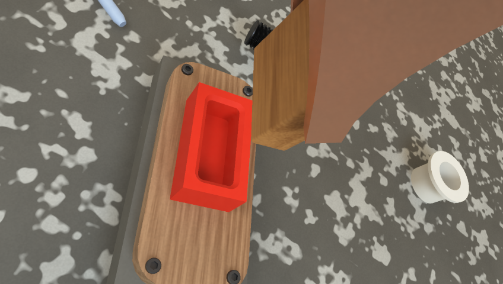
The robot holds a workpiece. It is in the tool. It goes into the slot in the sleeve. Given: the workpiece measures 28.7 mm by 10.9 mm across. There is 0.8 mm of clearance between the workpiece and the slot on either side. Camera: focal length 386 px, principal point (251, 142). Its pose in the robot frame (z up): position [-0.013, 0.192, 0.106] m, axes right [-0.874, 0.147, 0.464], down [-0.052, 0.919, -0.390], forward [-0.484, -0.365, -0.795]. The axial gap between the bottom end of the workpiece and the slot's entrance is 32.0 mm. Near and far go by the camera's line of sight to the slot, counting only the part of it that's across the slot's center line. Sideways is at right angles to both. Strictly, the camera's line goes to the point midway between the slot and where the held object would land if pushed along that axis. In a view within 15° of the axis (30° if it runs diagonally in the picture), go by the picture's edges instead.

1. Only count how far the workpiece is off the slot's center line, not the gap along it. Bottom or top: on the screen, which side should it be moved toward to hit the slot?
top
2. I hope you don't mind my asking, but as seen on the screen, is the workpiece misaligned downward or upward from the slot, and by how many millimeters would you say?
Downward, 1 mm
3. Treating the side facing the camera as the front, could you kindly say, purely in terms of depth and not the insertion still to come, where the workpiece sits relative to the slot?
In front of it
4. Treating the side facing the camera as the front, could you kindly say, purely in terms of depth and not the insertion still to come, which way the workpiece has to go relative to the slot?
Toward the back
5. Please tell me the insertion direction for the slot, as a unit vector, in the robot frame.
[0.00, 0.00, -1.00]
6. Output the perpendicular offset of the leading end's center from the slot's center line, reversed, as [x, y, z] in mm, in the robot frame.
[-0.4, -1.6, 0.0]
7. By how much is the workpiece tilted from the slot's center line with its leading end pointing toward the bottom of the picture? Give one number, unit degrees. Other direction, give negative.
-5
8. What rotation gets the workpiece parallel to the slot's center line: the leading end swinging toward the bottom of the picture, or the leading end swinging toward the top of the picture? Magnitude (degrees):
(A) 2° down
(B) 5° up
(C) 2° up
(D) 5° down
D
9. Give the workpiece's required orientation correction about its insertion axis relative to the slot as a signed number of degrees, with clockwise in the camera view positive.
4°
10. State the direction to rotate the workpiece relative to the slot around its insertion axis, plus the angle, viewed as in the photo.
clockwise, 4°
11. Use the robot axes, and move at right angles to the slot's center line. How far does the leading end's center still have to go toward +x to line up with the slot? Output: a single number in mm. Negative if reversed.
0
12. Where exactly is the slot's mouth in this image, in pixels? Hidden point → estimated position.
(221, 139)
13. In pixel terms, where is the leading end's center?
(269, 98)
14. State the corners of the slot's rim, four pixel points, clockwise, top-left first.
(209, 96), (241, 107), (234, 185), (198, 176)
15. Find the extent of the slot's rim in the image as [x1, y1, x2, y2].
[198, 96, 241, 185]
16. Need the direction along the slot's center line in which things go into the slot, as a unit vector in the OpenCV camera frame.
[-0.46, 0.39, 0.80]
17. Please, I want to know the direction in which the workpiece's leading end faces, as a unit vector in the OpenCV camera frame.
[-0.51, 0.31, 0.80]
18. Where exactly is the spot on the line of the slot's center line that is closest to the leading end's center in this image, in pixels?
(269, 93)
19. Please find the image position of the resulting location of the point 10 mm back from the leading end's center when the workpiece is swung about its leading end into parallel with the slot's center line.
(289, 78)
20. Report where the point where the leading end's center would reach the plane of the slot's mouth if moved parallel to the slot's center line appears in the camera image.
(221, 143)
